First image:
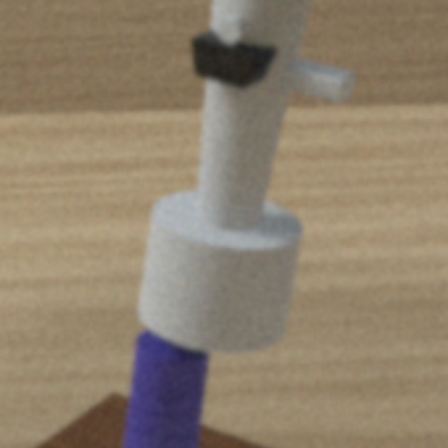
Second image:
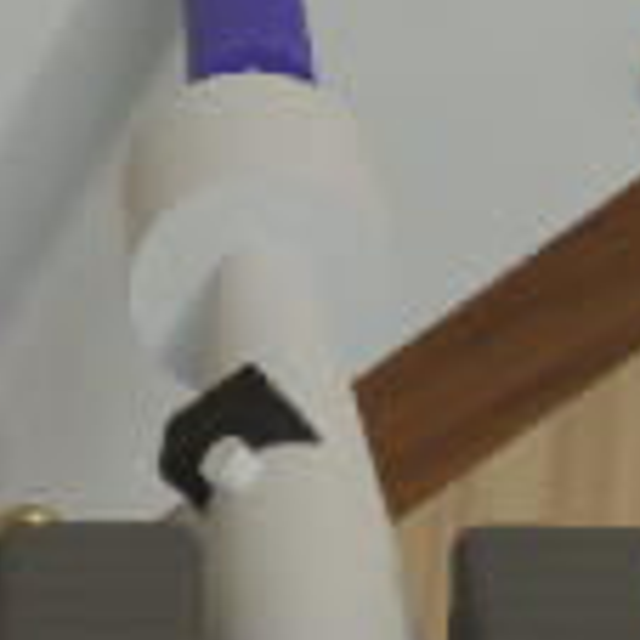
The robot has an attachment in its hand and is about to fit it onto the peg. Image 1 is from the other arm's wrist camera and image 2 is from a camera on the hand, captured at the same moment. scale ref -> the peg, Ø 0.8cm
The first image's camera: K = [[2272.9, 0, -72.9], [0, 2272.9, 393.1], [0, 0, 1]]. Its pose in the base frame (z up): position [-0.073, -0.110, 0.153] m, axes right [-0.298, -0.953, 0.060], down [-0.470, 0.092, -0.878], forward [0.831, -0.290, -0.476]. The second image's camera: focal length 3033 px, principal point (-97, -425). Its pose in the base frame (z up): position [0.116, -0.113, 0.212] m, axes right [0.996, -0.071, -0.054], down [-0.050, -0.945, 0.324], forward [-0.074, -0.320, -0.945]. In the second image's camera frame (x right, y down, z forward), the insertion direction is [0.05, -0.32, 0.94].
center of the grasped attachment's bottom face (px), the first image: (211, 322)
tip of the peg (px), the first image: (173, 343)
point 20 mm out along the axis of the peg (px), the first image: (195, 169)
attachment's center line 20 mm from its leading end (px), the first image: (239, 145)
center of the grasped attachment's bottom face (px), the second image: (248, 180)
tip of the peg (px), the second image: (254, 105)
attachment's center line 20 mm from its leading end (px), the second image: (276, 376)
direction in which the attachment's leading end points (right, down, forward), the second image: [0.03, -0.35, 0.93]
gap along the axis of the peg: 2.5 mm
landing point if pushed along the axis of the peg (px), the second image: (246, 160)
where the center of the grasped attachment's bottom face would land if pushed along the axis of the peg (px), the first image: (208, 343)
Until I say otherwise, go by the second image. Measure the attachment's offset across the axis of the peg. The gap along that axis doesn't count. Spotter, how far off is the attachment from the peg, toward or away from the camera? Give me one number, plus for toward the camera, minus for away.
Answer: -3.8 mm
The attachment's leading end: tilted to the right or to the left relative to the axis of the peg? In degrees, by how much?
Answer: left, 1°
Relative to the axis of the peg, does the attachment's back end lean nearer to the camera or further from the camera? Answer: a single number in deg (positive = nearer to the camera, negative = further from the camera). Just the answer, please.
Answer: -2
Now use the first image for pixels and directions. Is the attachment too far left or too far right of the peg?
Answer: right
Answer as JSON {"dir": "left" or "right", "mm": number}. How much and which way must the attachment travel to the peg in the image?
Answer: {"dir": "left", "mm": 3.7}
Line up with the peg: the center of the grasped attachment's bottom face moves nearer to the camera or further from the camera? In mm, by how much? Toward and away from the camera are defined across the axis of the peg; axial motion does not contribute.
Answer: nearer, 1.1 mm
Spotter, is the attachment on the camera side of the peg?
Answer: No
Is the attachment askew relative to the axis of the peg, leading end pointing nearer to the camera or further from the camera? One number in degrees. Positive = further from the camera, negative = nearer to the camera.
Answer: -2
